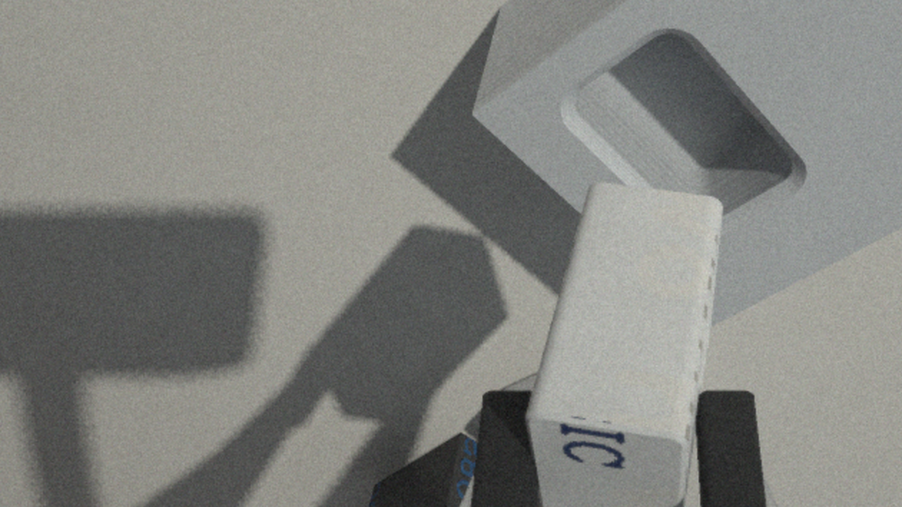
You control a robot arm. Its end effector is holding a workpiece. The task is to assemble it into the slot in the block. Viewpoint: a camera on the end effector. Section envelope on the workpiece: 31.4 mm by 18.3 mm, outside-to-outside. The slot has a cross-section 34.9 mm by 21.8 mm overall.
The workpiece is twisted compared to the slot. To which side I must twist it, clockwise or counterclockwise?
Counterclockwise

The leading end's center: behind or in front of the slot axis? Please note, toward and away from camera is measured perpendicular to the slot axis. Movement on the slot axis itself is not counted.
Behind

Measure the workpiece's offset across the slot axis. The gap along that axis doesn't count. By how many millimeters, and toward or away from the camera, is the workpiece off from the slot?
3.5 mm away from the camera.

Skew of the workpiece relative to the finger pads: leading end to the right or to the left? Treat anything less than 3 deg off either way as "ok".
Right

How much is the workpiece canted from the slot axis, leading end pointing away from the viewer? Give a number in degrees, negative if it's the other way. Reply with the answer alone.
-8

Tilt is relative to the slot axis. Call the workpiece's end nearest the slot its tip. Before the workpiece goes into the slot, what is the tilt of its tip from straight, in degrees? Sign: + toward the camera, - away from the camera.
+8°

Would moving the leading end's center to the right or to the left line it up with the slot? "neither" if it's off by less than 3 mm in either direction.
Right

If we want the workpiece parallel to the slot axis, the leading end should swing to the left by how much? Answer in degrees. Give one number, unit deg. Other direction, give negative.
9

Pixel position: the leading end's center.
(653, 260)

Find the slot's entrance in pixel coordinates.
(685, 144)

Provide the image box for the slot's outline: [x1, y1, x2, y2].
[563, 31, 803, 239]

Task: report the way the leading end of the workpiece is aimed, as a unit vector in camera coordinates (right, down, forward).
[0.18, -0.74, 0.64]

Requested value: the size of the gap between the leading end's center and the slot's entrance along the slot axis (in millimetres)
23.6 mm

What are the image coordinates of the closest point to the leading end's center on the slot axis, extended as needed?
(688, 242)

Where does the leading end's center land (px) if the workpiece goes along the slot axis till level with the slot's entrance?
(655, 161)

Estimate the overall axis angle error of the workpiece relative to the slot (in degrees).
12 deg
